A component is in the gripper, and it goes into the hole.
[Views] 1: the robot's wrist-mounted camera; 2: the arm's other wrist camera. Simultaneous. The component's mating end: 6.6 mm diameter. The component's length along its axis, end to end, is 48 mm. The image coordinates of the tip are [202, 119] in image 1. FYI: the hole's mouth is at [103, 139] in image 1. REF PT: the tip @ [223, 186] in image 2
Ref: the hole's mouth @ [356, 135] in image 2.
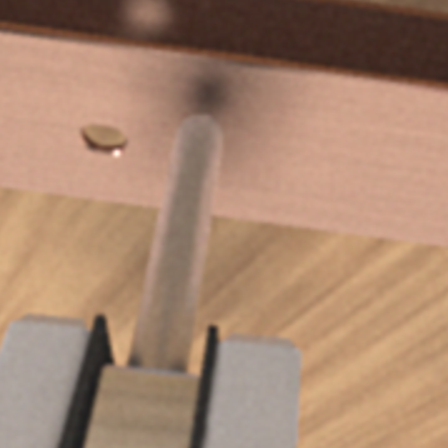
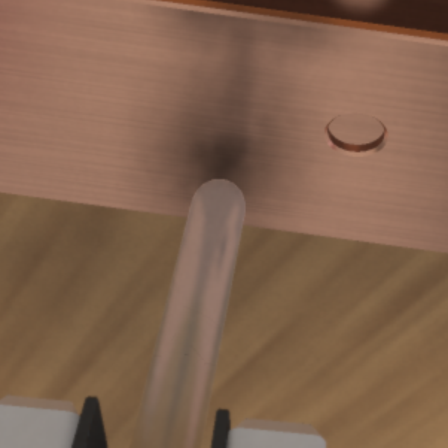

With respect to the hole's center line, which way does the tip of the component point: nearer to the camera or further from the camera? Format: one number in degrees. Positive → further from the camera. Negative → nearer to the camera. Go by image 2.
2
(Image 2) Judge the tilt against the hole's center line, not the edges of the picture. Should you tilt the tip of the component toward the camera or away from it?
toward
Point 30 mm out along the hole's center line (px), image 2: [347, 399]
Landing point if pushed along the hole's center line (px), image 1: [205, 109]
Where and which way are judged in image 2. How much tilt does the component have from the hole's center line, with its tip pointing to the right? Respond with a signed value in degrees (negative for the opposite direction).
1
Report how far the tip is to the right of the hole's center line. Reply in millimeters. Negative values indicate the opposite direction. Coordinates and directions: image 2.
-15.4
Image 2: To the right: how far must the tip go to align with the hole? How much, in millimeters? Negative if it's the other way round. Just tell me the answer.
15.4
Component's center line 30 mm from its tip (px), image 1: [160, 353]
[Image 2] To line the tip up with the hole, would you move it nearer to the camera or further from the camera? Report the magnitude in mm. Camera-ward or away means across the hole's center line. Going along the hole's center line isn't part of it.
Nearer, 9.8 mm
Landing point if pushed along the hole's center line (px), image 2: [225, 173]
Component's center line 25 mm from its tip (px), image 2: [177, 392]
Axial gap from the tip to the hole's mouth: 1.9 mm
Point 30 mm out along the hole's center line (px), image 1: [29, 355]
